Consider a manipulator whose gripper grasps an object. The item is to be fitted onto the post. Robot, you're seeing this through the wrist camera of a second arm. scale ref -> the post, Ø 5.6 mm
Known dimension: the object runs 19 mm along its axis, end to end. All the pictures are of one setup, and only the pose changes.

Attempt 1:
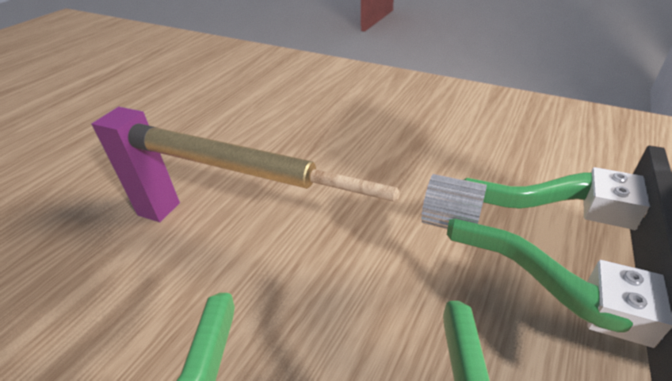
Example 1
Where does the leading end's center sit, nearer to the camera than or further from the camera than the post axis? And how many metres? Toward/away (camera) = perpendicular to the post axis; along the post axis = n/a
0.001 m nearer
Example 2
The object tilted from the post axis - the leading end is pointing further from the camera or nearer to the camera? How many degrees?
0°
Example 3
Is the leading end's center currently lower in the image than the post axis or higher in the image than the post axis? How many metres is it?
0.001 m higher

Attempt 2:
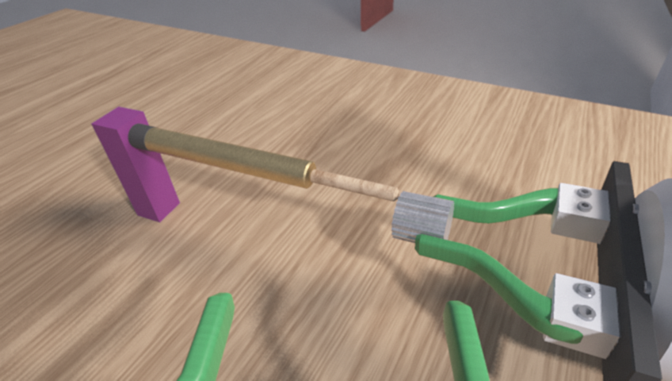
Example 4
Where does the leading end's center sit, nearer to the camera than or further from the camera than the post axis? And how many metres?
0.003 m further
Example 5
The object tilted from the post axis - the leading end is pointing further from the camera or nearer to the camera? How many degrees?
2° further
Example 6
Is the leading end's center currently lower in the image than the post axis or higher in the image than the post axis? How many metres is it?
0.007 m lower

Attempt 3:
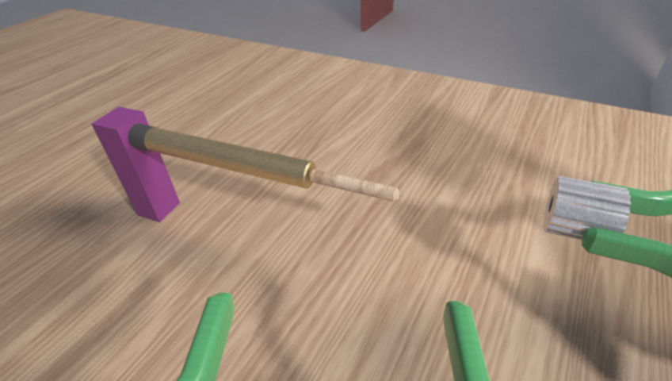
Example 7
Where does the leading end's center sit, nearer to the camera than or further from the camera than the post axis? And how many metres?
0.007 m nearer
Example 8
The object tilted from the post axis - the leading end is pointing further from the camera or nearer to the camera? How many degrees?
0°
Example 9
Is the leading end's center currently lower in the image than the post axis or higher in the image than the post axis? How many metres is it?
0.009 m higher

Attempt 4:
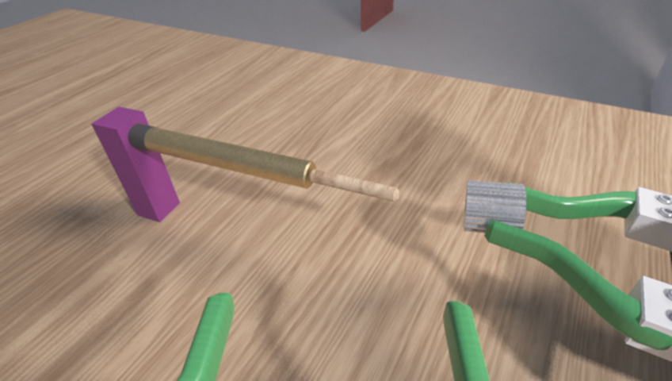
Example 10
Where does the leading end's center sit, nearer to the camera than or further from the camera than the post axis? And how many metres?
0.004 m further
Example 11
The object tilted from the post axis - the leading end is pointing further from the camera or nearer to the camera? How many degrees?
3° nearer
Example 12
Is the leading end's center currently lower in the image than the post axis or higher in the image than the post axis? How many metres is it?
0.002 m higher

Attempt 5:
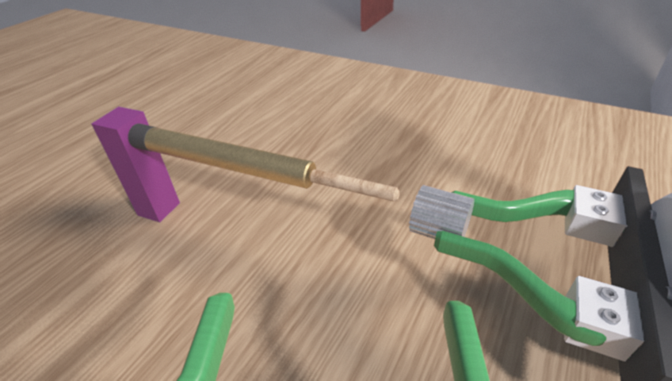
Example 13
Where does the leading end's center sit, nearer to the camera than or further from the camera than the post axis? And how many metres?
0.004 m further
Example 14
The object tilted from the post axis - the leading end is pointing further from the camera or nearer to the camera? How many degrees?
3° further
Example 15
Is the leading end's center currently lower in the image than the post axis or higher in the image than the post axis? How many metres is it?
0.003 m lower

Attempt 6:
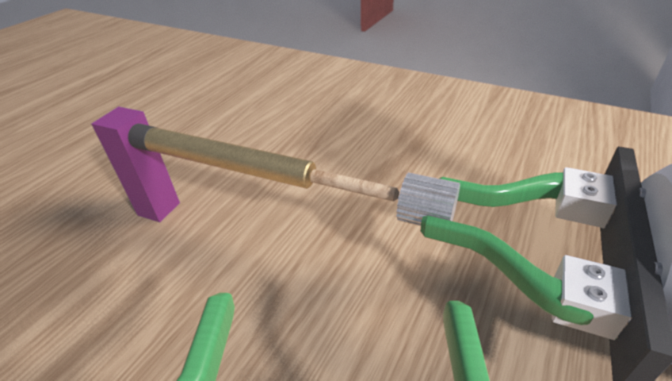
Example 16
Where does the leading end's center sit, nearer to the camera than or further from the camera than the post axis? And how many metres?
0.000 m
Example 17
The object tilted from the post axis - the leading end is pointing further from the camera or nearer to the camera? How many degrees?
0°
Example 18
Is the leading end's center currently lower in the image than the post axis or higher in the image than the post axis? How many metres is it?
0.000 m

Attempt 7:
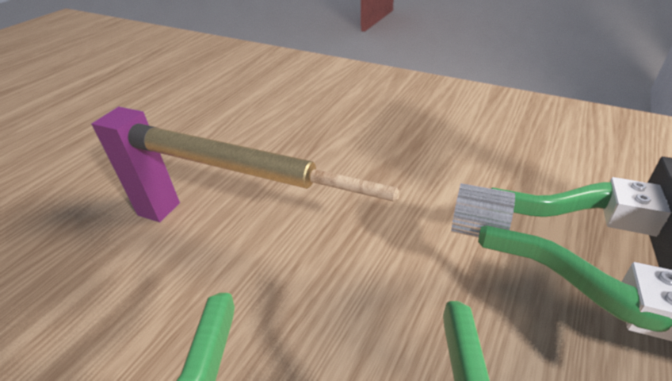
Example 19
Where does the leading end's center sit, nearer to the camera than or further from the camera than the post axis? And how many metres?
0.006 m further
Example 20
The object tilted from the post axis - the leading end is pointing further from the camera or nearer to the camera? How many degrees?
2° nearer
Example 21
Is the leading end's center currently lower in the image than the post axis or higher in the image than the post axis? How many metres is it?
0.000 m

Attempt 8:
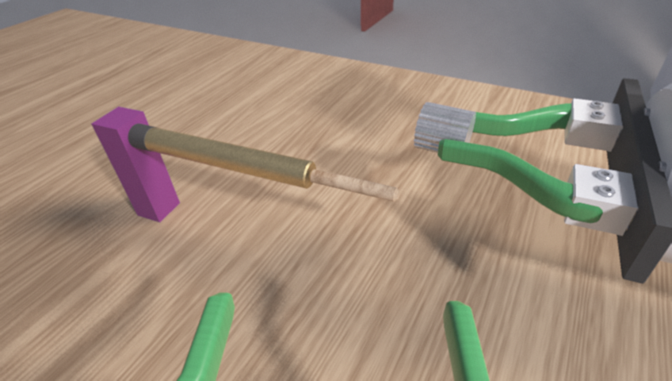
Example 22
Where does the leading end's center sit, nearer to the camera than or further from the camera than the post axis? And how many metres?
0.013 m further
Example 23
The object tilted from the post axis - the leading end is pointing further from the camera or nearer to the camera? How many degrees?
2° further
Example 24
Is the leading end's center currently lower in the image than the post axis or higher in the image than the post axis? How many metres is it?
0.029 m higher
